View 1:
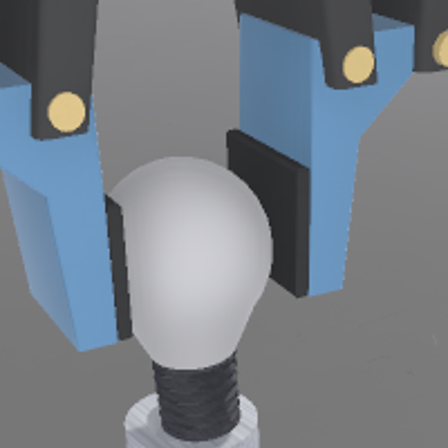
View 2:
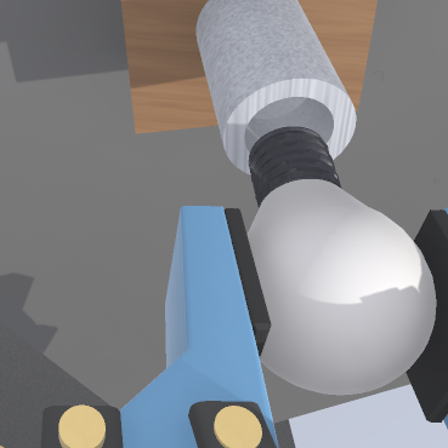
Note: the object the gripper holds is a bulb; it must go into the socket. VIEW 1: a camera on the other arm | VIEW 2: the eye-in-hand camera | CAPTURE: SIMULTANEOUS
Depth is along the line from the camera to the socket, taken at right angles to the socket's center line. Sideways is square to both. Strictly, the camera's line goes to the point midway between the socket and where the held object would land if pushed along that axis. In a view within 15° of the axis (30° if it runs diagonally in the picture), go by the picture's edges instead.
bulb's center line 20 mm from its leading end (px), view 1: [189, 314]
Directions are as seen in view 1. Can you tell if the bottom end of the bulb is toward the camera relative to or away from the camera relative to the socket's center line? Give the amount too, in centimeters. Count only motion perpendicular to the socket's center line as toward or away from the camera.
0.35 cm toward
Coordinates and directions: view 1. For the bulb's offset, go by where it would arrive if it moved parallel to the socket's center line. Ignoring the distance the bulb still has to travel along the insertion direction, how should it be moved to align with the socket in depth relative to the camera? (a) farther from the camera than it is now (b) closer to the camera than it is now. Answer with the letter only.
a
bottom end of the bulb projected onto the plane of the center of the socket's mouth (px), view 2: [284, 149]
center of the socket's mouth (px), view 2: [288, 132]
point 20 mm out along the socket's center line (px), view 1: [184, 312]
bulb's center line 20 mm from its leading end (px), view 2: [310, 237]
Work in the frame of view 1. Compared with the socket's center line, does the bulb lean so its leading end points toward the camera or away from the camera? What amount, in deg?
1° away
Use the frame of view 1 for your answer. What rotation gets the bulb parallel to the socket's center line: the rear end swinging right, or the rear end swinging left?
right
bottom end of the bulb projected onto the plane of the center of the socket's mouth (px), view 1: [201, 428]
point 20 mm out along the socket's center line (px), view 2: [319, 213]
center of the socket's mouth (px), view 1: [191, 418]
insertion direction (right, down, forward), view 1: [0.05, 0.82, 0.57]
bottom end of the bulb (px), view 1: [200, 420]
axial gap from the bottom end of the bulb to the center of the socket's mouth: 0.15 cm
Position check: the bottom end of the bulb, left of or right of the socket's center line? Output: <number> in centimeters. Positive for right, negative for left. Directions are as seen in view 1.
0.16
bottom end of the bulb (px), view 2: [286, 154]
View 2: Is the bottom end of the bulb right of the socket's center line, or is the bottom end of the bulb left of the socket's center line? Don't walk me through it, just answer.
left
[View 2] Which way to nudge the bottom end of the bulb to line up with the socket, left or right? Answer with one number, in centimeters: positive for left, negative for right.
-0.16
